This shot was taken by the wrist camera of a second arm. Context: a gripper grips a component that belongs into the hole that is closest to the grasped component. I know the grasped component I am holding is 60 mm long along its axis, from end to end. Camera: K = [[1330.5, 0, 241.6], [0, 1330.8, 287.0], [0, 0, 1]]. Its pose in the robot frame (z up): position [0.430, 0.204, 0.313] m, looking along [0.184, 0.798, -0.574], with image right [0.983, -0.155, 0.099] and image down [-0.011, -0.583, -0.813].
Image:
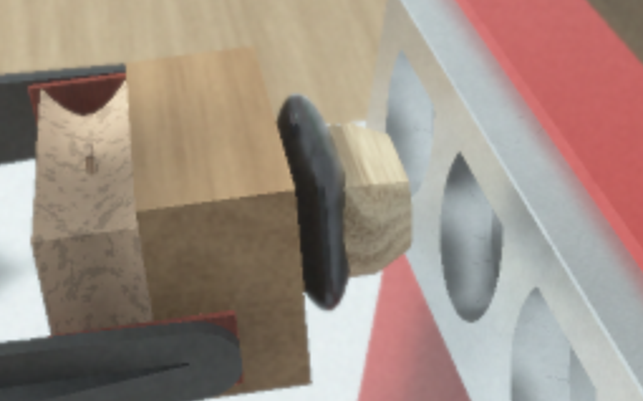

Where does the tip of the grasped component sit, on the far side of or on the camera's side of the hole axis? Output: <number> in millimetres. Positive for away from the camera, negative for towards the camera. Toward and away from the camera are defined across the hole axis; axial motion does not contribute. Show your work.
Tip at (399, 188), hole at (469, 233)
Gap along the axis ≈ 13.1 mm
Pushed straight in, it lands at (472, 188)
Its miss has a component of 2.9 px towards the camera
Scale that way ≈ 2.04 px/mm
Offset = 2.9 / 2.04 = 1.4 mm
Answer: -1.4

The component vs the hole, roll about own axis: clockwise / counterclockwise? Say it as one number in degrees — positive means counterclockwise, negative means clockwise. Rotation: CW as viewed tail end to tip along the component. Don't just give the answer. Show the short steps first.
Across its tip, its midline runs from (398, 145) to (401, 230)
Matched to the hole, that would run from (398, 146) to (400, 228)
So it's rolled about 4° counterclockwise
Answer: 4

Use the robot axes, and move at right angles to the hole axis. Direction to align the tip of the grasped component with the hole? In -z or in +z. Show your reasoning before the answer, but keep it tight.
Move down in the image ≈ 7.7 mm, along [0.00, -0.54, -0.84]
Move away from the camera ≈ 1.4 mm, along [0.00, 0.84, -0.54]
z: 7.7 × -0.84 + 1.4 × -0.54 = -7.2 mm
Answer: -z

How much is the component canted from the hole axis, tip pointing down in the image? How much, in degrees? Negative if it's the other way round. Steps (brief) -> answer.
Tip at (399, 188)
50 mm back along its center line: (108, 228)
If it were straight, that would be at (106, 187)
The difference has a component of 40.8 px down in the image
At about 6.02 px/mm, that's 40.8 / 6.02 = 6.8 mm
Its tail end leans asin(6.8 / 50) = 8° that way, so its tip points up in the image
Answer: -8

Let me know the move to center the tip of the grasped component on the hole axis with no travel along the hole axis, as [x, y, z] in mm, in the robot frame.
[0.0, -2.9, -7.3]

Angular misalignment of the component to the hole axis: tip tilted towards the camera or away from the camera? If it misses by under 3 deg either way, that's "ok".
towards

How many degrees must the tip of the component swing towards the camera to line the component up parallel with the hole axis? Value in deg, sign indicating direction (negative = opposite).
-8

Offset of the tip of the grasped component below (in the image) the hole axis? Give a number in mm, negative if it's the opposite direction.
-7.7

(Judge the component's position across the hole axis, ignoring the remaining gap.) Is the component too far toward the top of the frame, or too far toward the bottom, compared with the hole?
Too far toward the top

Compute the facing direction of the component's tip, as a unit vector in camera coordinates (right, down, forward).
[0.99, -0.14, 0.03]

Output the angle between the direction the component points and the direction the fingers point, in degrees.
0 deg
